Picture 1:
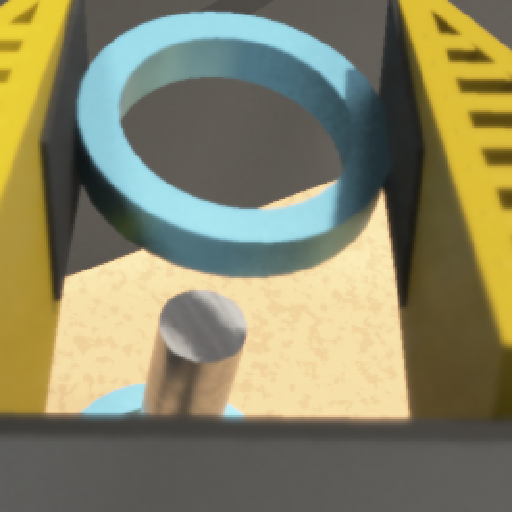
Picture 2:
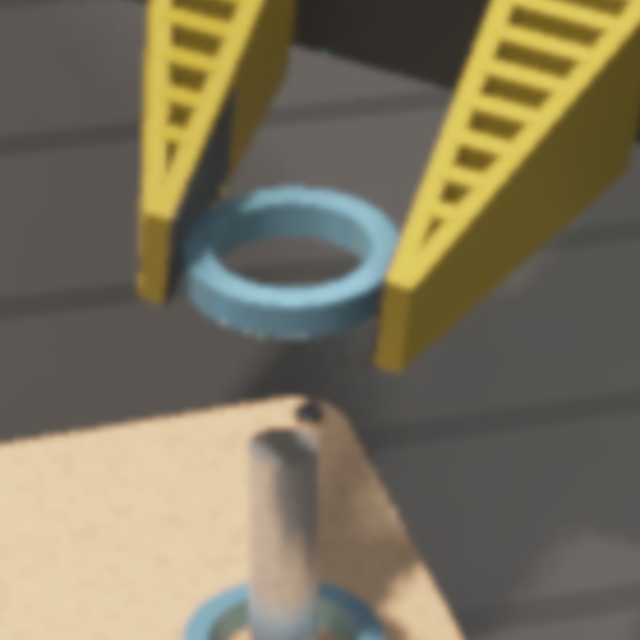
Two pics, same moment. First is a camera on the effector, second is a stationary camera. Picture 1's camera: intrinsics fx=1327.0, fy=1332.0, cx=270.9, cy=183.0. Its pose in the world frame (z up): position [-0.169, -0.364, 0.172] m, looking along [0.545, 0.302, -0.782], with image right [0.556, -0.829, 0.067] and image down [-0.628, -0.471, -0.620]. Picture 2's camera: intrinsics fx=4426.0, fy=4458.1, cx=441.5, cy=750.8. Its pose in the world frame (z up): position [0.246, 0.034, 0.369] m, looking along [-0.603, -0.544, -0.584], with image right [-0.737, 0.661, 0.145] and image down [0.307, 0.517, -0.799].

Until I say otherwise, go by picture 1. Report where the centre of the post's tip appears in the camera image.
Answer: (203, 325)

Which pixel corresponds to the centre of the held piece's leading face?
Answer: (229, 157)

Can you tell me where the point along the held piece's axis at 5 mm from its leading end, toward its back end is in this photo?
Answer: (238, 119)

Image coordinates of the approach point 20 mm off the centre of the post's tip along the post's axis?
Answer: (233, 199)

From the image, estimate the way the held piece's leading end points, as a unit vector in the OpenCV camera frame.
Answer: [-0.18, 0.67, 0.72]

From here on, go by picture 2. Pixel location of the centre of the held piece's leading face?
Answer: (292, 279)

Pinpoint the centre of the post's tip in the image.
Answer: (282, 445)

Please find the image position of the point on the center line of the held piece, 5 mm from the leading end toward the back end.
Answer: (291, 246)

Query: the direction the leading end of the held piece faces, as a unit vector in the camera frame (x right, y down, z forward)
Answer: [-0.02, 0.78, 0.62]

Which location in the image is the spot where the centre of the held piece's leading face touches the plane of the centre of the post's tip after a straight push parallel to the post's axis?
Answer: (293, 445)

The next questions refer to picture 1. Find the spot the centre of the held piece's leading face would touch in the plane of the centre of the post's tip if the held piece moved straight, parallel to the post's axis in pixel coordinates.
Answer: (190, 327)

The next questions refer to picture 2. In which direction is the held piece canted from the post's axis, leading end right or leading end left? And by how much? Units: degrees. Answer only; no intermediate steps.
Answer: 0.0°

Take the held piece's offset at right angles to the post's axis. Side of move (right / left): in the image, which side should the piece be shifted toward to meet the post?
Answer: Left

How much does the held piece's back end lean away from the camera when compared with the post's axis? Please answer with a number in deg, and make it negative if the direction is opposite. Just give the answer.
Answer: 0.0

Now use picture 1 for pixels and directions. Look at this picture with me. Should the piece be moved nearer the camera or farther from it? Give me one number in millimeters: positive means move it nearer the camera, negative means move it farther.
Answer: -1 mm
